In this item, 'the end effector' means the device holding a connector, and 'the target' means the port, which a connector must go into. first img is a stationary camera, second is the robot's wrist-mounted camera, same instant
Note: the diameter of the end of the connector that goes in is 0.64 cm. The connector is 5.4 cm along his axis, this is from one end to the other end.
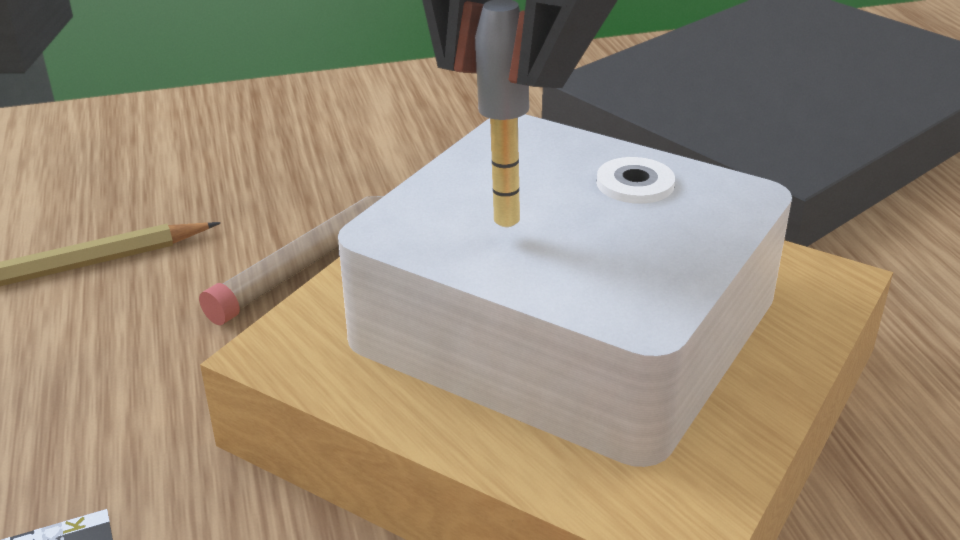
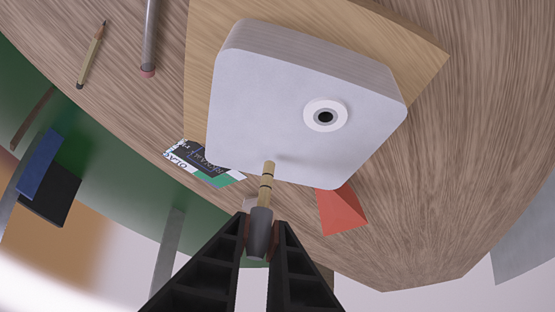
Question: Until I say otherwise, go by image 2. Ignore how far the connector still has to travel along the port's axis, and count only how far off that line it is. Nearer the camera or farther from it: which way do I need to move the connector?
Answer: Nearer the camera.
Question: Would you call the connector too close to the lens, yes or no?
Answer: No
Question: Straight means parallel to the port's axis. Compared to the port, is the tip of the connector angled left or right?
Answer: Right.
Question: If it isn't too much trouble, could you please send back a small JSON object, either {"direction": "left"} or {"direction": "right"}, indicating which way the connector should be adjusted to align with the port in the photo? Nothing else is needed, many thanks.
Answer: {"direction": "right"}
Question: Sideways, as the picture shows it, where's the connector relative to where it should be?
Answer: Too far left
